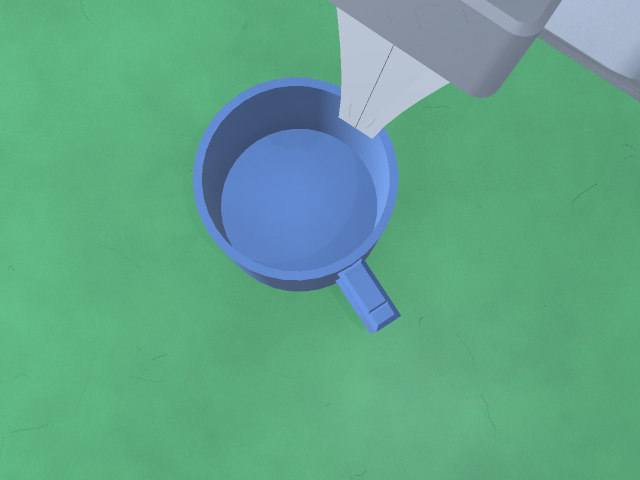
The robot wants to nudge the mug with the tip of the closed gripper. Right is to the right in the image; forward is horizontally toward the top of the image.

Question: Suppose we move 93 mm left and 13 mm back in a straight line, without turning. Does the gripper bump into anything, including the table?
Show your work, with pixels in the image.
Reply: Path of the gripper's tip: (363, 118) to (72, 156)
Height above the table: 152 mm to 152 mm
Nothing is in the way.
Answer: No.
